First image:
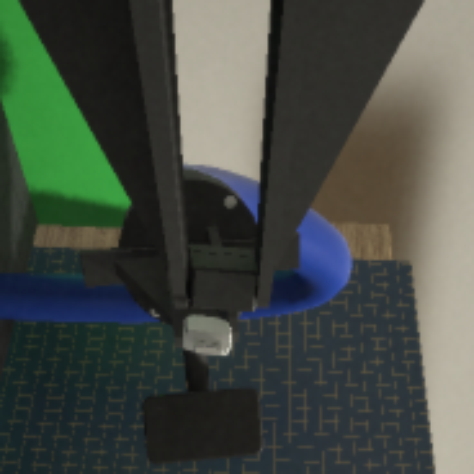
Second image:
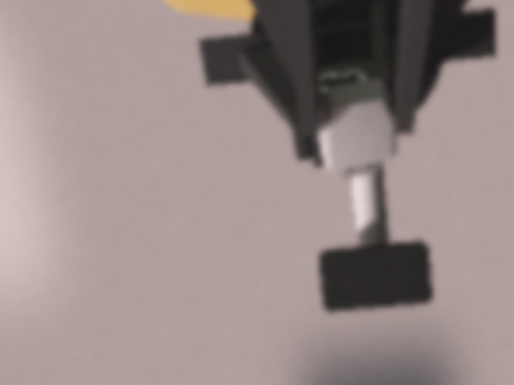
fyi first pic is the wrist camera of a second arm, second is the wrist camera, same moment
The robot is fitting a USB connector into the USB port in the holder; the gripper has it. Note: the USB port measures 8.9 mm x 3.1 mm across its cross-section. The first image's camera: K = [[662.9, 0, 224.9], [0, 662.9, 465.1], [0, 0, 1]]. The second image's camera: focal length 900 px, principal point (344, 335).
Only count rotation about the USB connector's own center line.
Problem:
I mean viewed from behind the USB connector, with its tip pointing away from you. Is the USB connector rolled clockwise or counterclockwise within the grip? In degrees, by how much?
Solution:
counterclockwise, 12.2°
